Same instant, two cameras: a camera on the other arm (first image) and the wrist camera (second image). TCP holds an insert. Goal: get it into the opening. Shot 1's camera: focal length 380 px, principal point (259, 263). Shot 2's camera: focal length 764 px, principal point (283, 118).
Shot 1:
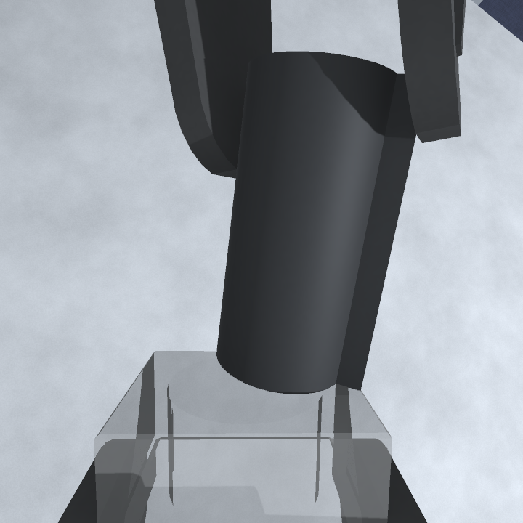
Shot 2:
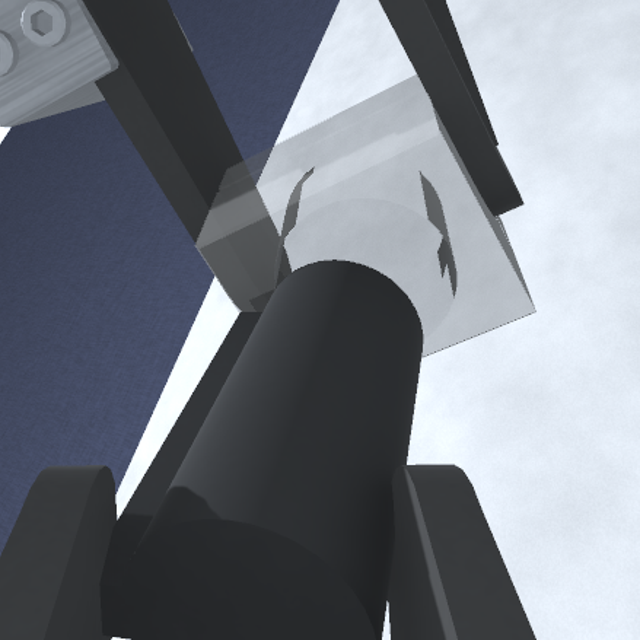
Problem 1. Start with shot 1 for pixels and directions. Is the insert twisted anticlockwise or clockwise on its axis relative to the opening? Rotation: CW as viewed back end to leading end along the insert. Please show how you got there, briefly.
Across its leading end, its midline runs from (214, 338) to (351, 379)
Matched to the opening, that would run from (206, 349) to (349, 365)
So it's rolled about 22° clockwise
=> clockwise

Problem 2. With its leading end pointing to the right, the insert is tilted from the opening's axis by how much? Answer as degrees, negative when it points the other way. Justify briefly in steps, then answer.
Leading end at (278, 357)
30 mm back along its center line: (312, 143)
If it were straight, that would be at (283, 145)
The difference has a component of 26.3 px to the right
At about 7.64 px/mm, that's 26.3 / 7.64 = 3.4 mm
Its back end leans asin(3.4 / 30) = 7° that way, so its leading end points to the left
=> -7

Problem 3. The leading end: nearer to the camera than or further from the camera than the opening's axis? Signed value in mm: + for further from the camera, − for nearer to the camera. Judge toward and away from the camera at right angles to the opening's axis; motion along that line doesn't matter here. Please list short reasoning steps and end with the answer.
Shot 1: leading end at (278, 357), opening at (245, 382)
Shot 2: leading end at (342, 332), opening at (364, 280)
Let g be the gap along the axis, d the offset away from shot 1's camera, and s the offset to the right in shot 1
s ≈ 4.6 mm
In shot 1 it looks 3.5 mm out along the axis: 0.91 g + 0.42 d - 0.02 s = 3.5
In shot 2 it looks 5.8 mm out along the axis: 0.52 g + 0.78 d + 0.35 s = 5.8
Solving: g = 2.1 mm, d = 4.0 mm
=> 4.0

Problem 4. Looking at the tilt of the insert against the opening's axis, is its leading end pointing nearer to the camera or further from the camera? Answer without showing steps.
further
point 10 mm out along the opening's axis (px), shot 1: (246, 310)
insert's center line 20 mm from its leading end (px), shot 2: (303, 451)
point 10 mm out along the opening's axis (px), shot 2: (365, 332)
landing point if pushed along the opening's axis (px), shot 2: (343, 321)
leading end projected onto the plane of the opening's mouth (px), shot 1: (278, 371)
